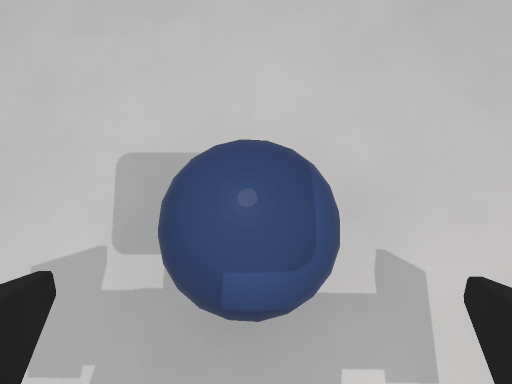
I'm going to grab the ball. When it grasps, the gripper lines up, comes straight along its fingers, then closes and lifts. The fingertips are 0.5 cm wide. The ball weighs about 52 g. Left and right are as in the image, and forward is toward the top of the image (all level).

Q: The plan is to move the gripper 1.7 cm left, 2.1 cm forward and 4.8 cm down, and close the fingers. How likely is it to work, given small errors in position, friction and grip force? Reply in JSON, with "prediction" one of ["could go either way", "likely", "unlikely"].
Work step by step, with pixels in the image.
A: Open fingertips: (72, 246) and (342, 249)
Their height above the table: 1.6 cm
Way in: clear.
The fingers overlap it by 3.2 cm from their tips.
Width at the pads: 5.2 cm
Once gripped, the pads press on it about 10° from head-on.
Weight: about 52 g
Center of mass: (249, 229)
The pads can hold that.
Answer: {"prediction": "likely"}
